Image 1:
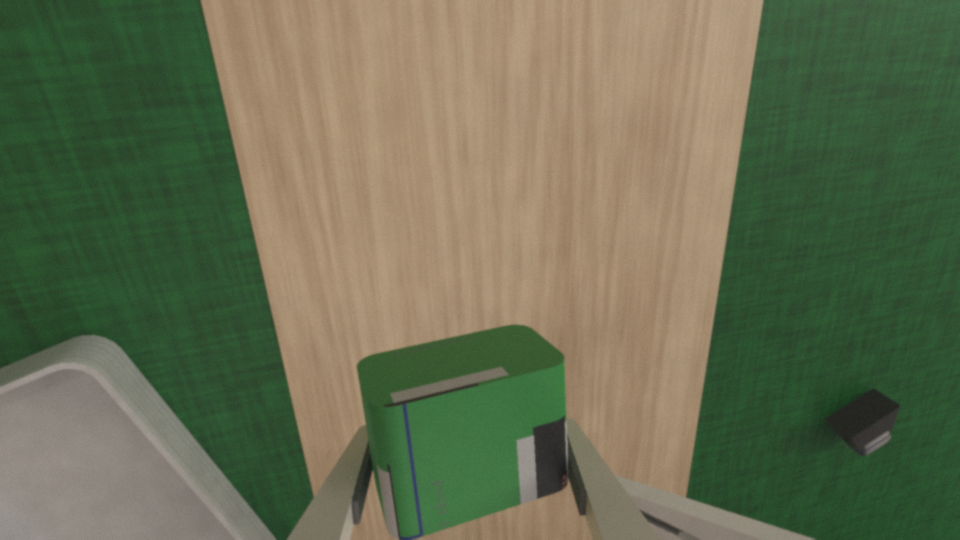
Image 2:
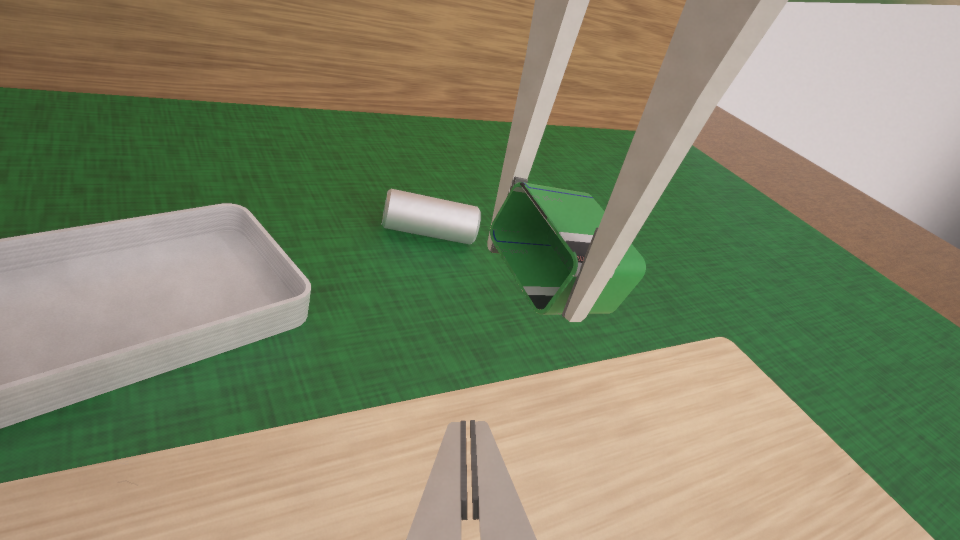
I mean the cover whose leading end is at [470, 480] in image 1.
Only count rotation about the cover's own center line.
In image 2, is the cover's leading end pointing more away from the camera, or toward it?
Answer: toward

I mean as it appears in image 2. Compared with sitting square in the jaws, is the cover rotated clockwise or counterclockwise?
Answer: clockwise
